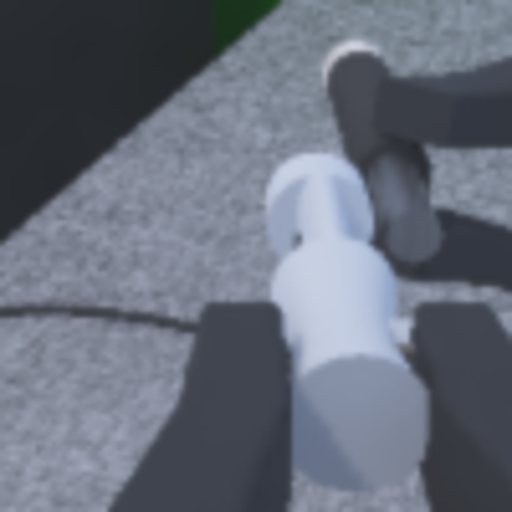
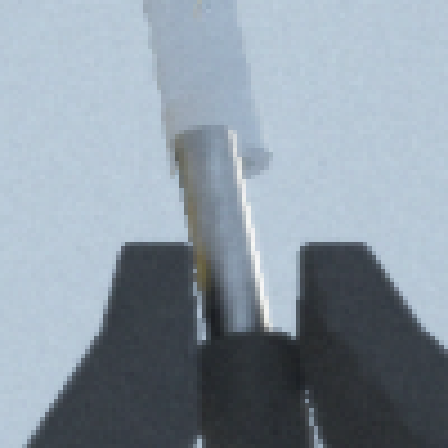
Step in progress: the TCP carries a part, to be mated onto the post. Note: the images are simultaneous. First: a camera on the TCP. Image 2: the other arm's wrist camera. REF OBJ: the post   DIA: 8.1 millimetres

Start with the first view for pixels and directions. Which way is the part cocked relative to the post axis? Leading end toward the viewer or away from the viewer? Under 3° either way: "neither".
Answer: neither
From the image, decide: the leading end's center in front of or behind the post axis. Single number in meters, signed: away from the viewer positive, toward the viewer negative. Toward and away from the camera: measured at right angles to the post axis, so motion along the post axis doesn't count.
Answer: -0.010
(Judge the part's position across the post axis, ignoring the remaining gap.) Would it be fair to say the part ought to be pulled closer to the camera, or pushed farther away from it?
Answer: pushed
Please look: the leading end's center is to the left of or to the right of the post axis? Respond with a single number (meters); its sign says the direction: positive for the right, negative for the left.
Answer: -0.012
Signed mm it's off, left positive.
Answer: 12 mm
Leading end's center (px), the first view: (315, 200)
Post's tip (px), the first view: (414, 236)
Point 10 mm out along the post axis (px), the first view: (423, 262)
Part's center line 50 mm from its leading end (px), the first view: (344, 352)
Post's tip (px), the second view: (203, 138)
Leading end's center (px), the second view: (221, 168)
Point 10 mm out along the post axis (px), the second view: (190, 70)
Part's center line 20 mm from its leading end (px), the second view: (198, 44)
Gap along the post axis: 0.001 m
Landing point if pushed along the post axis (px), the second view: (223, 178)
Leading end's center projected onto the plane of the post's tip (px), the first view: (315, 197)
